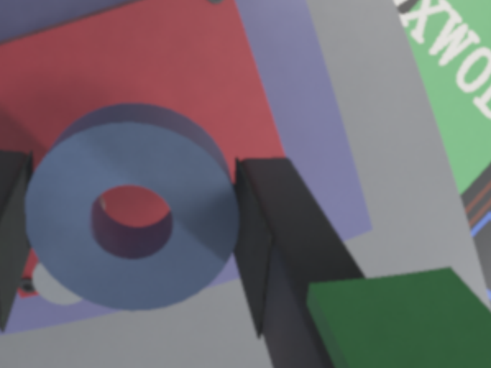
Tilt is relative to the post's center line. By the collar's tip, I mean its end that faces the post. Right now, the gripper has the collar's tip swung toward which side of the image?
Right
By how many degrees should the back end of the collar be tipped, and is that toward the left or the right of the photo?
2.3°, toward the right.
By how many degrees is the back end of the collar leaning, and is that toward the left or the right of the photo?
2.3°, toward the left.
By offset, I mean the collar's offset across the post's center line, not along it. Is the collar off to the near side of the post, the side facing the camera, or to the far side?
near
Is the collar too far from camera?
No
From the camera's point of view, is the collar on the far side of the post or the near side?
The near side
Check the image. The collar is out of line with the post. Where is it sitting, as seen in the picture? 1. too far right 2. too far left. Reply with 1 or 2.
1
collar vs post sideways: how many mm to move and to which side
14.6 mm, left
